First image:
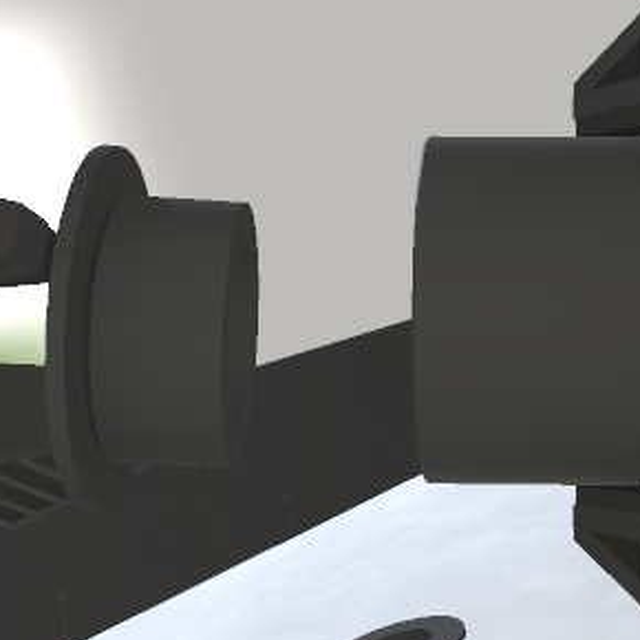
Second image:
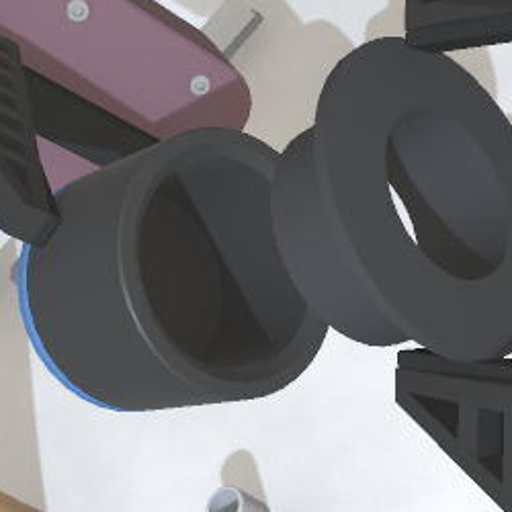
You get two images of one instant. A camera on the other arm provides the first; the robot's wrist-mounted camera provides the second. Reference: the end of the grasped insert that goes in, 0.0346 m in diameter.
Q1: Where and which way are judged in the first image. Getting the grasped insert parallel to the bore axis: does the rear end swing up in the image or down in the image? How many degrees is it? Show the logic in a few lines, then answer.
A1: Leading end at [242, 335]
10 mm back along its center line: [164, 331]
If it were straight, that would be at [166, 334]
The difference has a component of 3.6 px up in the image
At about 7.63 px/mm, that's 3.6 / 7.63 = 0.5 mm
Its rear end leans asin(0.5 / 10) = 3° that way, so its leading end points down in the image
Final answer: down, 3°
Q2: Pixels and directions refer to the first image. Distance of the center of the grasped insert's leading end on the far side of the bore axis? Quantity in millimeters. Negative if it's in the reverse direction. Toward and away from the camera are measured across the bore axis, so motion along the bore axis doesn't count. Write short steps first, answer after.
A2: The first image: leading end at [242, 335], bore at [428, 311]
The second image: leading end at [360, 233], bore at [238, 260]
Let g be the gap along the axis, d the offset away from the first image's camera, and s the offset downward in the first image
s ≈ 3.3 mm
In the first image it looks 24.5 mm out along the axis: 1.0 g - 0.08 d = 24.5
In the second image it looks 0.8 mm across the axis (down is positive): 0.82 d + 0.57 s = 0.8
Solving: g = 24.4 mm, d = -1.3 mm
Final answer: -1.3
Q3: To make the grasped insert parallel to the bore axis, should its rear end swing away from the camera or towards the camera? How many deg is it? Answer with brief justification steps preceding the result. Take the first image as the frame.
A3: Leading end at [242, 335]
10 mm back along its center line: [164, 331]
If it were straight, that would be at [166, 334]
The difference has a component of 3.2 px towards the camera
At about 2.55 px/mm, that's 3.2 / 2.55 = 1.3 mm
Its rear end leans asin(1.3 / 10) = 7° that way, so its leading end points away from the camera
Final answer: away, 7°
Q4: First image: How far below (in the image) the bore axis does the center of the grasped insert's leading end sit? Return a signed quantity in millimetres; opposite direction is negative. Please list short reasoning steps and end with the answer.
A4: Leading end at [242, 335], bore at [428, 311]
Gap along the axis ≈ 24.5 mm
Pushed straight in, it lands at [427, 336]
Its miss has a component of 25.4 px down in the image
Scale that way ≈ 7.6 px/mm
Offset = 25.4 / 7.6 = 3.3 mm
Final answer: 3.3
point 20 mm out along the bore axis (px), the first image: [278, 310]
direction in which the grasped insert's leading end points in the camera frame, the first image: [0.99, 0.05, 0.11]
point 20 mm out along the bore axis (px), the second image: [322, 237]
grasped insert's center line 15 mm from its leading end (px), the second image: [435, 199]
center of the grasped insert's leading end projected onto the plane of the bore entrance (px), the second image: [255, 260]
